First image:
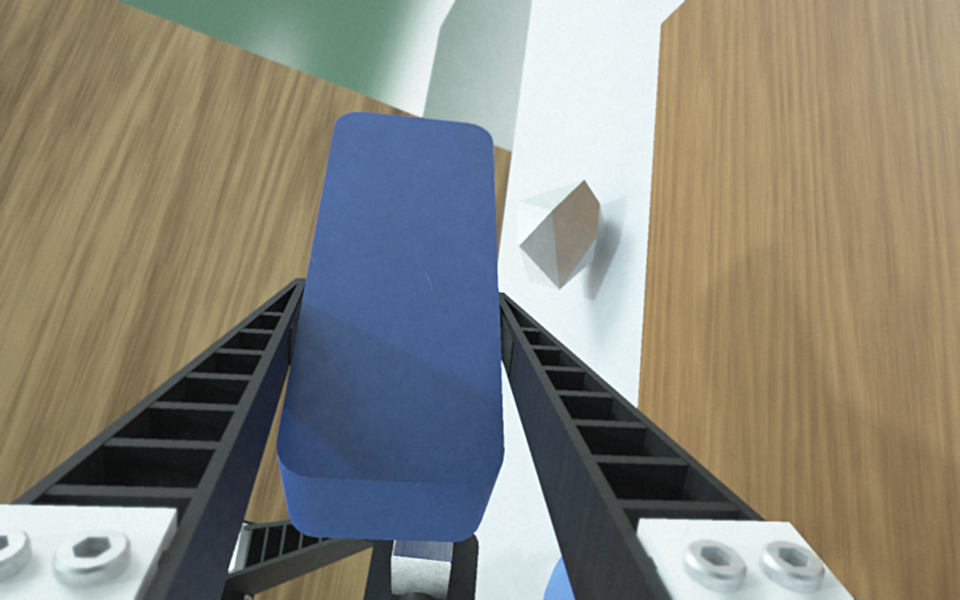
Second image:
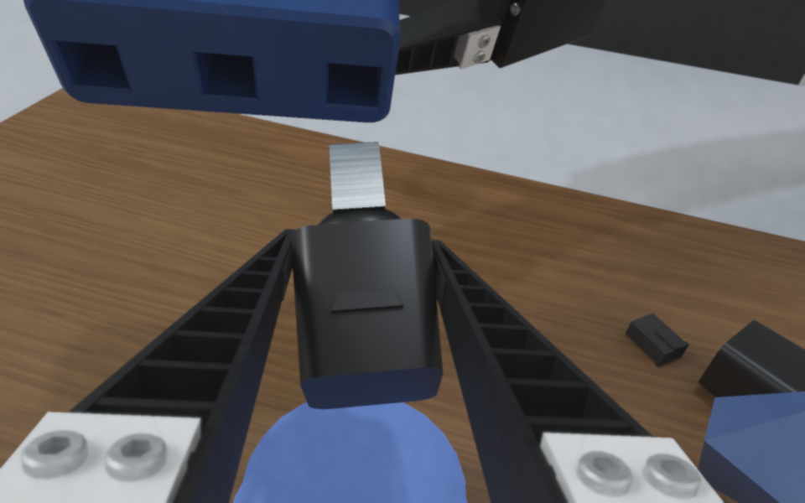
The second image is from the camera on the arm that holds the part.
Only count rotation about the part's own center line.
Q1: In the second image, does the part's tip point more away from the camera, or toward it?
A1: Away
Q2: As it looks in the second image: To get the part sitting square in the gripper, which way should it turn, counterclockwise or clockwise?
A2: Clockwise
